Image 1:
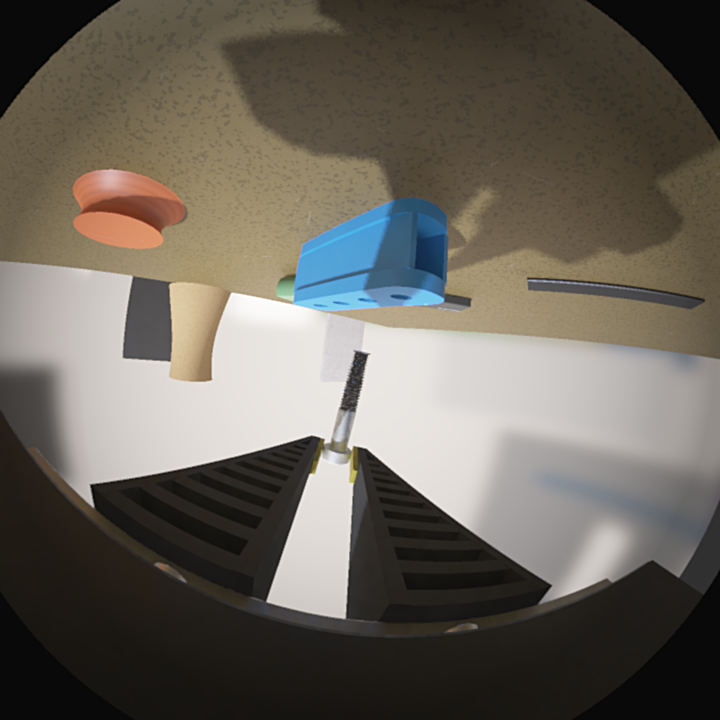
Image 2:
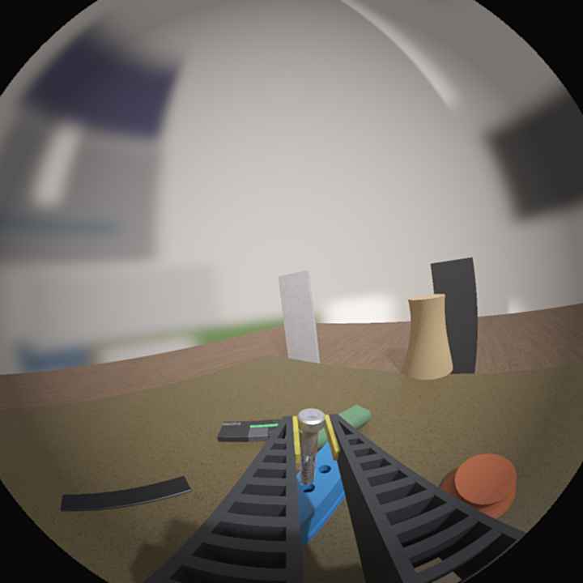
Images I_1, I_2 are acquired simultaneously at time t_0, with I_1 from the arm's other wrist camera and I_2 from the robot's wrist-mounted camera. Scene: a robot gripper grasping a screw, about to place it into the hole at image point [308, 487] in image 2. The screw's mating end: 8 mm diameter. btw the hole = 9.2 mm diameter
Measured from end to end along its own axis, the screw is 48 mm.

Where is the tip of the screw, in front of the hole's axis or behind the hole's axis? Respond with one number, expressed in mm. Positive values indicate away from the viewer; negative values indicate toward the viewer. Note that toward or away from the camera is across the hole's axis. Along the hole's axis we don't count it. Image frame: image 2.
-12.2

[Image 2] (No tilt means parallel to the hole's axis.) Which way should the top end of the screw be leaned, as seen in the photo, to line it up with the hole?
Left

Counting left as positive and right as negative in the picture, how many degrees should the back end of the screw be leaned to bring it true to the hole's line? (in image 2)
7.1°

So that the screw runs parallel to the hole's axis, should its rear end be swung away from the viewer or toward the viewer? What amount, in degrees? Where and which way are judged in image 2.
1.4° away
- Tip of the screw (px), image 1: (362,351)
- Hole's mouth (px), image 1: (367,300)
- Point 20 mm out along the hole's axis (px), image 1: (362,343)
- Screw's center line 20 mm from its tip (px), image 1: (350,398)
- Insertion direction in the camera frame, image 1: [0.12, -0.99, -0.02]
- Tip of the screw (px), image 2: (306,480)
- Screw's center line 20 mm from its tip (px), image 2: (308,457)
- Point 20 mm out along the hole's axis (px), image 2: (305,469)
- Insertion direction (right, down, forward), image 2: [0.12, 0.99, -0.02]
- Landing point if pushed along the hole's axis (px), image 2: (309,501)
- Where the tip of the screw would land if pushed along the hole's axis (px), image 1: (368,295)

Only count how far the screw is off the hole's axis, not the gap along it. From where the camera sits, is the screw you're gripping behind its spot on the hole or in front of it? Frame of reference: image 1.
In front

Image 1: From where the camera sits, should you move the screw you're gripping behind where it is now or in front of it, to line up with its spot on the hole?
Behind
